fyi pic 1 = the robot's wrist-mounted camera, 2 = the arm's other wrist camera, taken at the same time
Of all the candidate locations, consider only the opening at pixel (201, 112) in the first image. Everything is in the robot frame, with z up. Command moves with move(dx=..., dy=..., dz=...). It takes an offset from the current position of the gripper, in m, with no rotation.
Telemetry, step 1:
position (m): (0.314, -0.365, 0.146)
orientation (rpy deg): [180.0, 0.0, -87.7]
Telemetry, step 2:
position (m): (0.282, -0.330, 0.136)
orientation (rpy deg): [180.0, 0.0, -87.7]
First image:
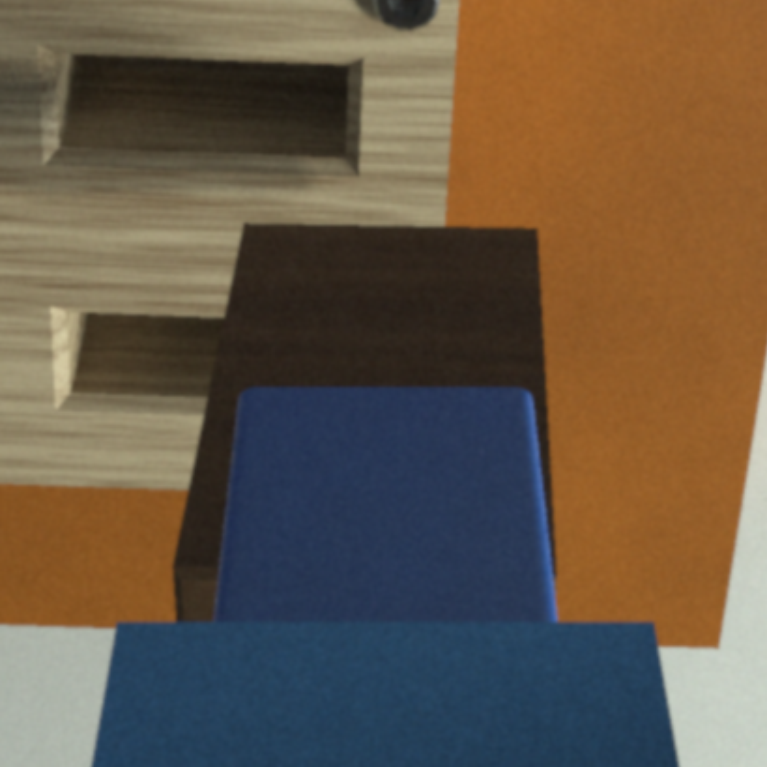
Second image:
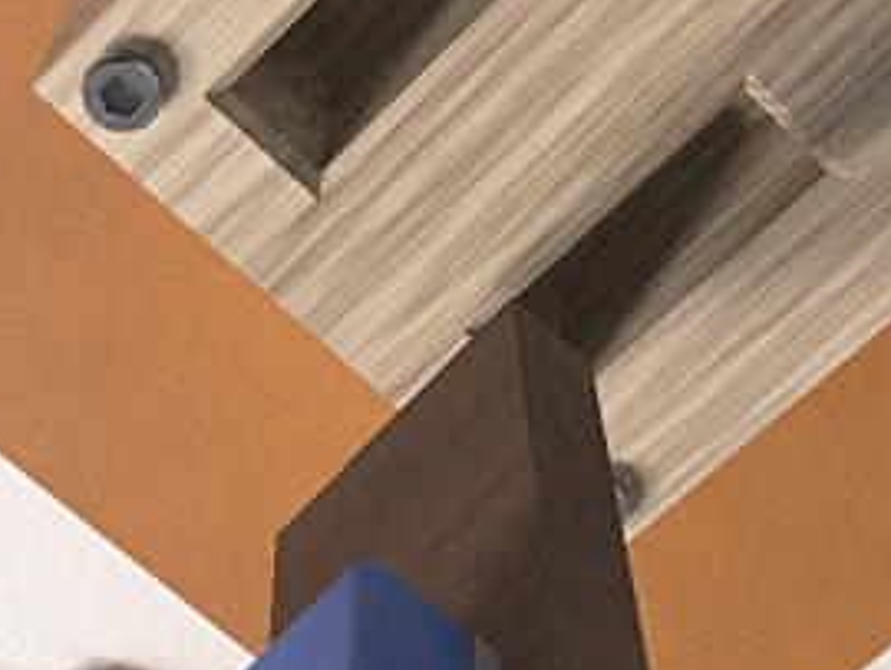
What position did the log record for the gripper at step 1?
(0.314, -0.365, 0.146)
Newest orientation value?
[180.0, 0.0, -87.7]
